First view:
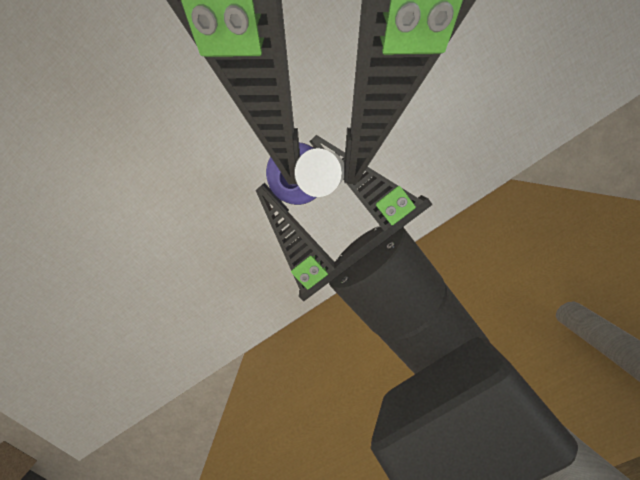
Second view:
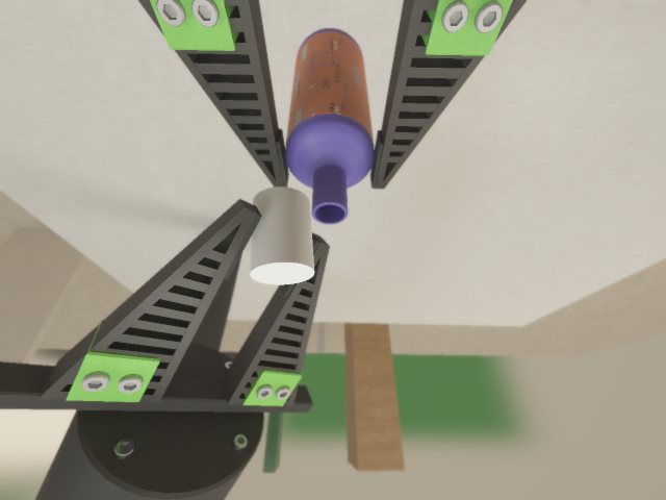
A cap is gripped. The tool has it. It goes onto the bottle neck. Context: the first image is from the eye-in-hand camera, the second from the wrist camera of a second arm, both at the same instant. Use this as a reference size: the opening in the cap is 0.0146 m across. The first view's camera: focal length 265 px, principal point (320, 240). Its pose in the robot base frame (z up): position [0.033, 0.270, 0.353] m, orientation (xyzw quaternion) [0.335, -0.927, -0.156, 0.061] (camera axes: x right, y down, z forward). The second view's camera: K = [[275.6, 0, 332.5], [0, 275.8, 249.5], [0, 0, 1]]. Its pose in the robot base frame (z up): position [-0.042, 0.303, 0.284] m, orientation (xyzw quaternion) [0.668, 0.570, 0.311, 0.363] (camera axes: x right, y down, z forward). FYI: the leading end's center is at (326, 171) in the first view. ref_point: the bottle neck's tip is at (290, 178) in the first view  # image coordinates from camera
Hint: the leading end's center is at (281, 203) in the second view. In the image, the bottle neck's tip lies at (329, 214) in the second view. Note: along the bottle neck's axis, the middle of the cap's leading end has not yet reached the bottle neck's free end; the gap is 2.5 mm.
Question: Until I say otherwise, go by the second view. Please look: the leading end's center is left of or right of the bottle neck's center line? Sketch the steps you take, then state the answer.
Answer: Leading end at (281, 203), bottle neck at (329, 214)
Gap along the axis ≈ 2.5 mm
Pushed straight on, it lands at (282, 197)
Its miss has a component of 48.1 px left
Scale that way ≈ 2.89 px/mm
Offset = 48.1 / 2.89 = 16.6 mm
=> Left
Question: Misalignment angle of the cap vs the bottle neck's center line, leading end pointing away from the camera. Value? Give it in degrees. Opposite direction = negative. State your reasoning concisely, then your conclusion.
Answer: Leading end at (281, 203)
20 mm back along its center line: (282, 259)
If it were straight, that would be at (275, 257)
The difference has a component of 2.6 px away from the camera
At about 1.61 px/mm, that's 2.6 / 1.61 = 1.6 mm
Its rear end leans asin(1.6 / 20) = 5° that way, so its leading end points towards the camera
=> -5
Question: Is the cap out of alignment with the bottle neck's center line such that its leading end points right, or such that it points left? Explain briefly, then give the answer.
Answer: Leading end at (281, 203)
20 mm back along its center line: (282, 259)
If it were straight, that would be at (275, 257)
The difference has a component of 6.6 px right
At about 3.43 px/mm, that's 6.6 / 3.43 = 1.9 mm
Its rear end leans asin(1.9 / 20) = 5° that way, so its leading end points left
=> Left
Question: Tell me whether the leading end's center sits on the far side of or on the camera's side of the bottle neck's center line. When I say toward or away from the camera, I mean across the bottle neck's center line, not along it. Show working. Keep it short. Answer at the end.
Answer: Leading end at (281, 203), bottle neck at (329, 214)
Gap along the axis ≈ 2.5 mm
Pushed straight on, it lands at (282, 197)
Its miss has a component of 13.1 px towards the camera
Scale that way ≈ 1.83 px/mm
Offset = 13.1 / 1.83 = 7.2 mm
=> Camera's side
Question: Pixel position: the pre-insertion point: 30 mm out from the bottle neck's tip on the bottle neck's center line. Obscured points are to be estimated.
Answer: (329, 292)
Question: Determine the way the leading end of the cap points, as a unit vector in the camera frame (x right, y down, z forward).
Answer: [-0.09, -0.90, 0.42]
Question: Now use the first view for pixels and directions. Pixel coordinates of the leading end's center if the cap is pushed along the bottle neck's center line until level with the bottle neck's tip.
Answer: (326, 170)
